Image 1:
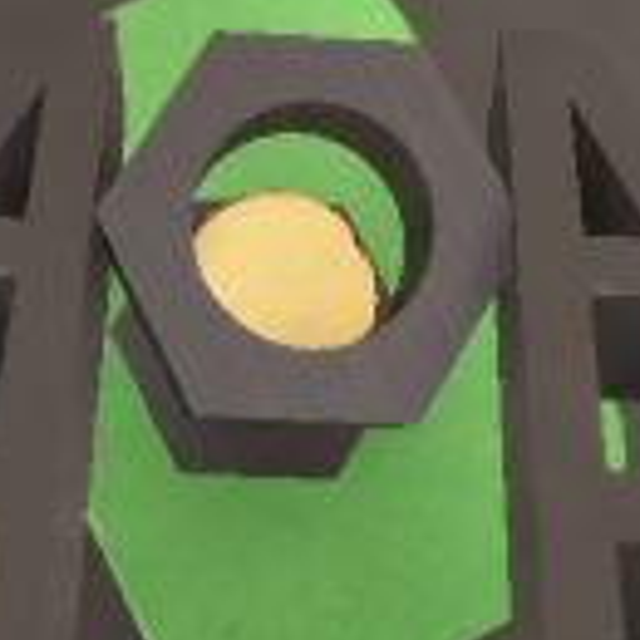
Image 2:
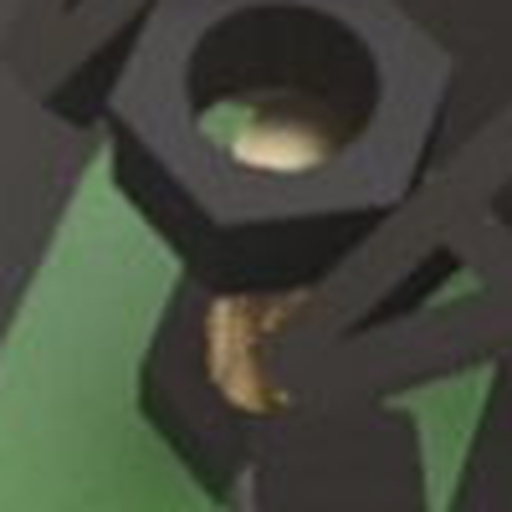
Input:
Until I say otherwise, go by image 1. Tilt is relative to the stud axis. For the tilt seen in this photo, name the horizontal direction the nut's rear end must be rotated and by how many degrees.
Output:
Left, 4°
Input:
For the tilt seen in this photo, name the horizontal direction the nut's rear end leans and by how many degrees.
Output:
Right, 4°
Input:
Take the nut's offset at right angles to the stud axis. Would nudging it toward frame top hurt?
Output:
Yes
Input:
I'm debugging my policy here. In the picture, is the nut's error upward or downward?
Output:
Upward
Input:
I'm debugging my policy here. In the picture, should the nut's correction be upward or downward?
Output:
Downward
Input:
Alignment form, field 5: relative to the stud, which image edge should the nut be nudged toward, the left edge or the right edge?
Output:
Left edge
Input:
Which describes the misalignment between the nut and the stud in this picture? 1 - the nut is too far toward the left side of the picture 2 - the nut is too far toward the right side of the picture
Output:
2
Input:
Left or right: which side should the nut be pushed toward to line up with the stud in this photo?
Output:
left
